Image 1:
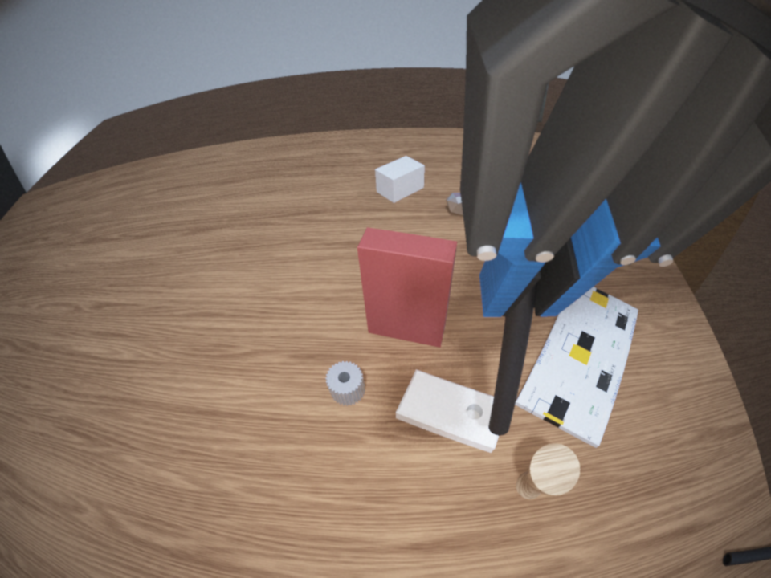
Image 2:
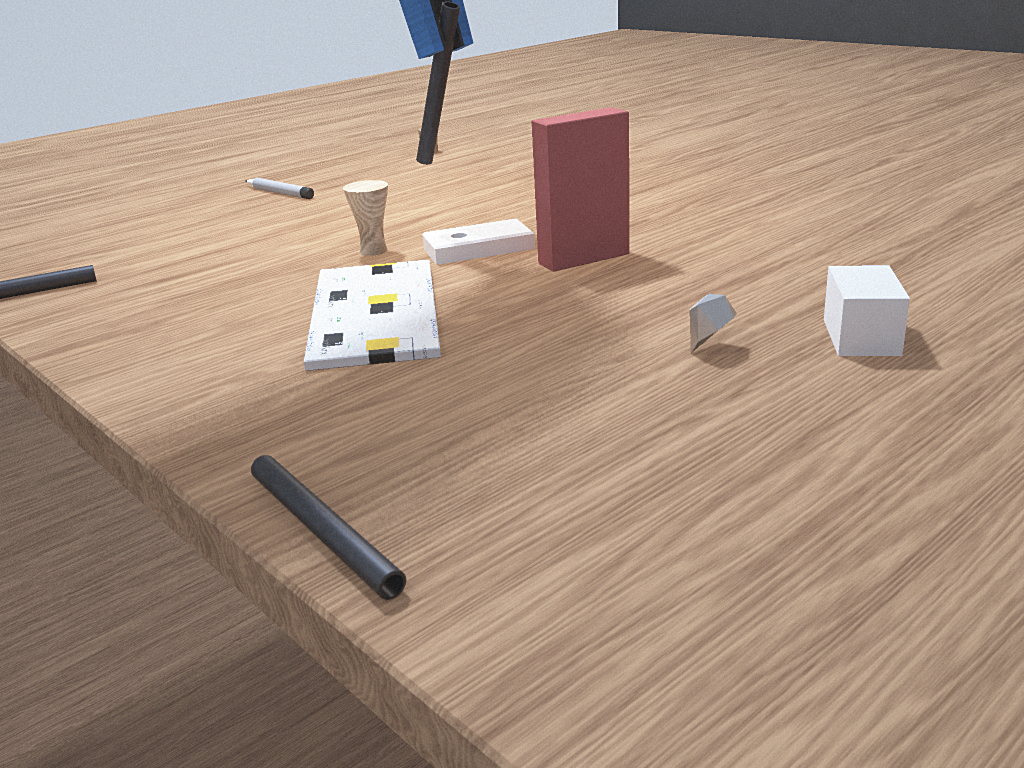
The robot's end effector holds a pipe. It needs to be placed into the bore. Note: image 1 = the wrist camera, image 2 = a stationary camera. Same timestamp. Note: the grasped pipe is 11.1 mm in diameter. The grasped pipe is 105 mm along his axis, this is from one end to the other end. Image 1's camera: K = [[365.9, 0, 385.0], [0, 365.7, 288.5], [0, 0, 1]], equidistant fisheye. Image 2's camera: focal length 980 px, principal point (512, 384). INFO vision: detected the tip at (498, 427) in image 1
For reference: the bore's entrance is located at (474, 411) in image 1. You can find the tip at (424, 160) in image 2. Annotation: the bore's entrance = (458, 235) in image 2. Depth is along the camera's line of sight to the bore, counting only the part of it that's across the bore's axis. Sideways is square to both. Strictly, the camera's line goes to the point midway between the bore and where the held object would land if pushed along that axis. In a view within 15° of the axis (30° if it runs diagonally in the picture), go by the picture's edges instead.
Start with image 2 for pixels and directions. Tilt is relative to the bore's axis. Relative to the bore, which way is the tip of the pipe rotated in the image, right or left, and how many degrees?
Left, 14 degrees

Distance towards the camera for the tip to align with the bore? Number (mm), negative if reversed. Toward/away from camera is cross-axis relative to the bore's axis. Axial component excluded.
21.3

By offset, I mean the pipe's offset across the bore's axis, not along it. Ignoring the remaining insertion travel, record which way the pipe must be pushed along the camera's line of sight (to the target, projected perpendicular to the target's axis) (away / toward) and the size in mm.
Toward, 21.3 mm

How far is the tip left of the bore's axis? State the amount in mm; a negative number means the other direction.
18.3

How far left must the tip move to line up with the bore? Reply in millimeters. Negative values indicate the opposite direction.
-18.3

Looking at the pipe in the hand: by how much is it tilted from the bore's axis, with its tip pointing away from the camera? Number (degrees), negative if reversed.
16

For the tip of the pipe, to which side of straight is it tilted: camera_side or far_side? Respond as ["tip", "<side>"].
["tip", "far_side"]

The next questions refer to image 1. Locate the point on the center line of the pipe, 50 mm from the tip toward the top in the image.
(513, 352)

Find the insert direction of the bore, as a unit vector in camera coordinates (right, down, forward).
[0.04, 0.65, 0.76]

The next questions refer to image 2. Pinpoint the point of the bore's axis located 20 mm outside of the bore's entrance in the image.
(456, 206)

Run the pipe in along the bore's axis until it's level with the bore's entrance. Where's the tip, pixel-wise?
(431, 228)

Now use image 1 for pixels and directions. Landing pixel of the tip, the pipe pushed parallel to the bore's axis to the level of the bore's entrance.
(481, 451)

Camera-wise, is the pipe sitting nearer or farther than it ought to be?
nearer

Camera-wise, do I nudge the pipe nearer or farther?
farther
